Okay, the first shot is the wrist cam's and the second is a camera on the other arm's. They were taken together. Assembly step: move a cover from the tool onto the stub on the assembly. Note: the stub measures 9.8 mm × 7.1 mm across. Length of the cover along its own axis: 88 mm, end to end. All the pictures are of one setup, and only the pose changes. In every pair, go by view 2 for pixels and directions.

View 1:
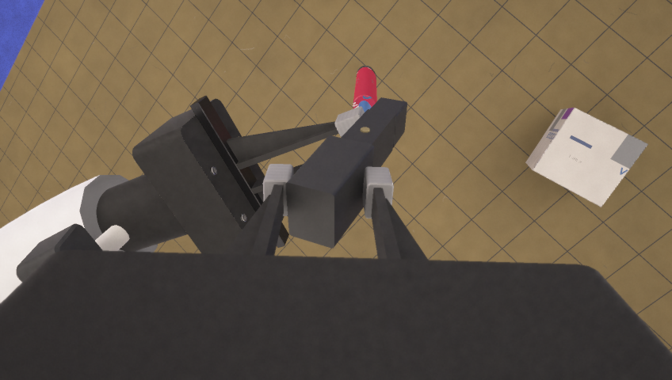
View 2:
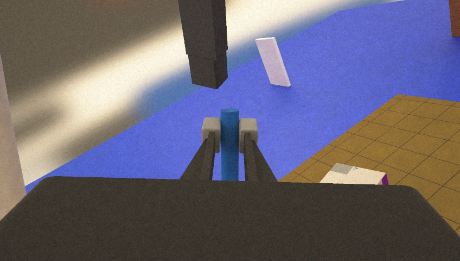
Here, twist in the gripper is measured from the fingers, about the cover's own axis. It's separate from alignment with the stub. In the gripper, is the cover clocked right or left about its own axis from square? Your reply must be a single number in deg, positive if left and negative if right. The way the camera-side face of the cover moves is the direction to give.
-2
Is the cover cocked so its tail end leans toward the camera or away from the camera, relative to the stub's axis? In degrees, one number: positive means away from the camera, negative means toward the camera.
-21
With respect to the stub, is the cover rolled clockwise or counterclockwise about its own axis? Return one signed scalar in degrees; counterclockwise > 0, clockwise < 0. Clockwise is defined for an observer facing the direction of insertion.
-40
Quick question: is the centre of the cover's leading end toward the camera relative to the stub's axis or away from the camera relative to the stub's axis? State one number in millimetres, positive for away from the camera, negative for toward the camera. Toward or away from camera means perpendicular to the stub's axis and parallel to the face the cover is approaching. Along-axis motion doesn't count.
20.5
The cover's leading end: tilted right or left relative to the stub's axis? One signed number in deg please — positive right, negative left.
3
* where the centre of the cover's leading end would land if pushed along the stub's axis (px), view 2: (210, 101)

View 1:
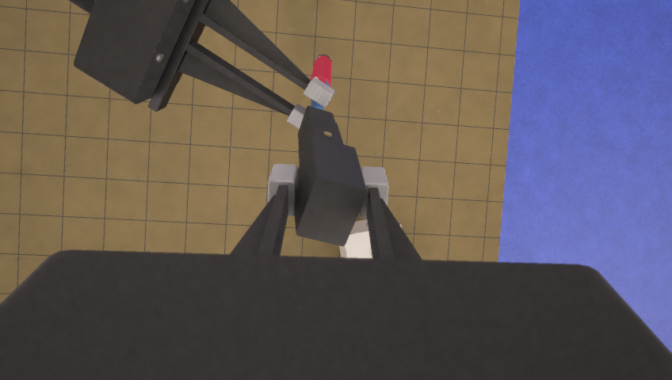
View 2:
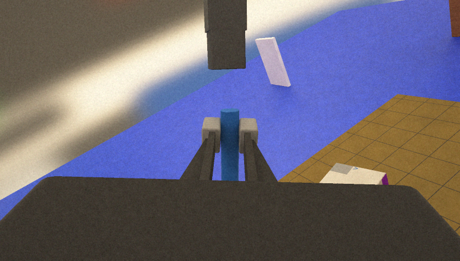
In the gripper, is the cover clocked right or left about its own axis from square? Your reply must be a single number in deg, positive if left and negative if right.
18
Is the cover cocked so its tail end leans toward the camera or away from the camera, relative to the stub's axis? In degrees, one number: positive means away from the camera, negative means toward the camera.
6
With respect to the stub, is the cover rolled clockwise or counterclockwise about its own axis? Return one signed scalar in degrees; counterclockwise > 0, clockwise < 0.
-1
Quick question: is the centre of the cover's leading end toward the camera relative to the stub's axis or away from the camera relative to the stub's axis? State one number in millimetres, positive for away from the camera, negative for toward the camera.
-0.3
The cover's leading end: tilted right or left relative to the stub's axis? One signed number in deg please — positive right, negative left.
1
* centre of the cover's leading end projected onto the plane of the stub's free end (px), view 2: (226, 110)

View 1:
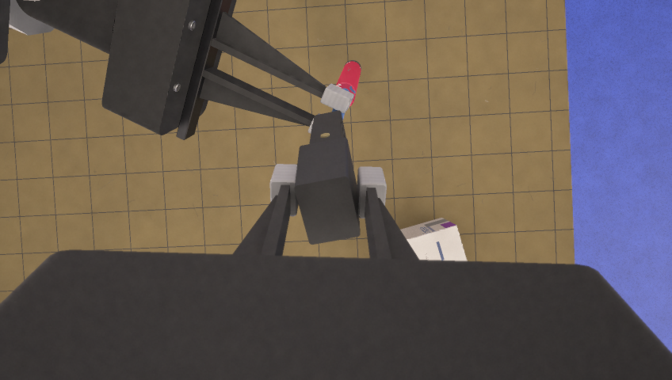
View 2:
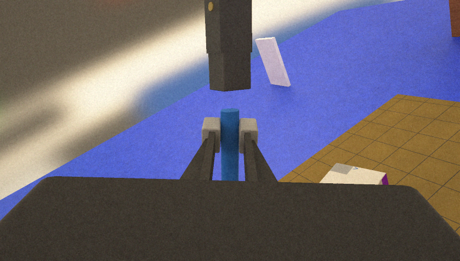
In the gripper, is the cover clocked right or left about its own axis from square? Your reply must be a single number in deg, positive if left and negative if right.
-14
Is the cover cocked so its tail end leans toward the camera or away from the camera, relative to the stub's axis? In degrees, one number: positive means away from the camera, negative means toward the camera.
5
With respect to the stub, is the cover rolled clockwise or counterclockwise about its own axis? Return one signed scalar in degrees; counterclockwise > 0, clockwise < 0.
21
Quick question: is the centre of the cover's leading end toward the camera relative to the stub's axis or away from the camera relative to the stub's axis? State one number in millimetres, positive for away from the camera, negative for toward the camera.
-1.4
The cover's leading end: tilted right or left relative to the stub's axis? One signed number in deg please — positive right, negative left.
1
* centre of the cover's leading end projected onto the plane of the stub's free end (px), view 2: (230, 110)

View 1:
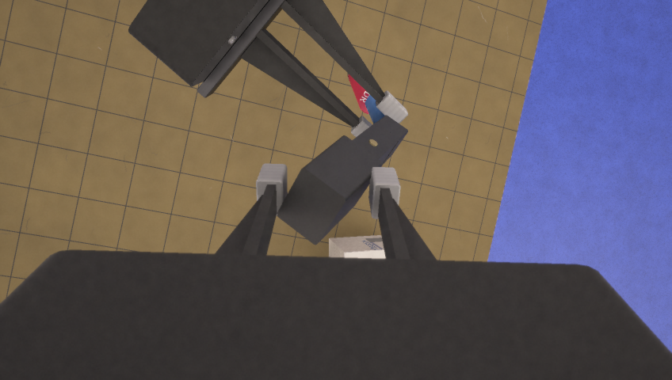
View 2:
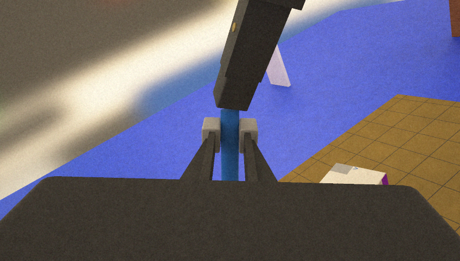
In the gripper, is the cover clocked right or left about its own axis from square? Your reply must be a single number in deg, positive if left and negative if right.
27
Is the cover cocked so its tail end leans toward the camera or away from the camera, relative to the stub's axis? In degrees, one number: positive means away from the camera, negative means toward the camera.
-21
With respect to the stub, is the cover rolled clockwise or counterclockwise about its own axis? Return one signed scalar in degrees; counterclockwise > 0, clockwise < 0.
1
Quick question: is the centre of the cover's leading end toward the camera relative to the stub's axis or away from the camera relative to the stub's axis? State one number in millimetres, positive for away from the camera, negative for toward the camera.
0.0
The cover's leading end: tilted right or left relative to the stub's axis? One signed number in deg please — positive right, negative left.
-16
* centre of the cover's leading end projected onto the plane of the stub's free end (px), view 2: (229, 110)

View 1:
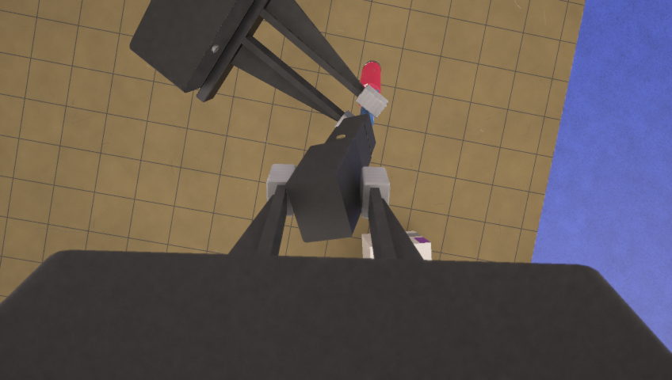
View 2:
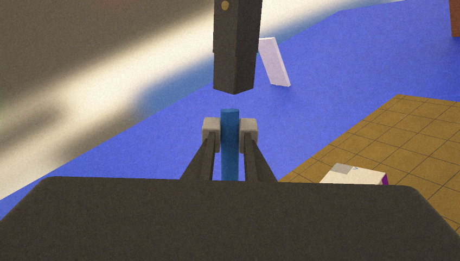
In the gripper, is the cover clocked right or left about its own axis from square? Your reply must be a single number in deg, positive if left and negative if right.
-17
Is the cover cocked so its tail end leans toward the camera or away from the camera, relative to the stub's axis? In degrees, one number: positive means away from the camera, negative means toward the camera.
-5
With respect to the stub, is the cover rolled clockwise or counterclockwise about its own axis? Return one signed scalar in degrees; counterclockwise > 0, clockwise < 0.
39
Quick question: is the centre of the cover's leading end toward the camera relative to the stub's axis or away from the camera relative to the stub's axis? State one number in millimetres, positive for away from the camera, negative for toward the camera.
-2.2
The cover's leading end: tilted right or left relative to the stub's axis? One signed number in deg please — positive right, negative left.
-3
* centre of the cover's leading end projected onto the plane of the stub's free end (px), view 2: (233, 111)
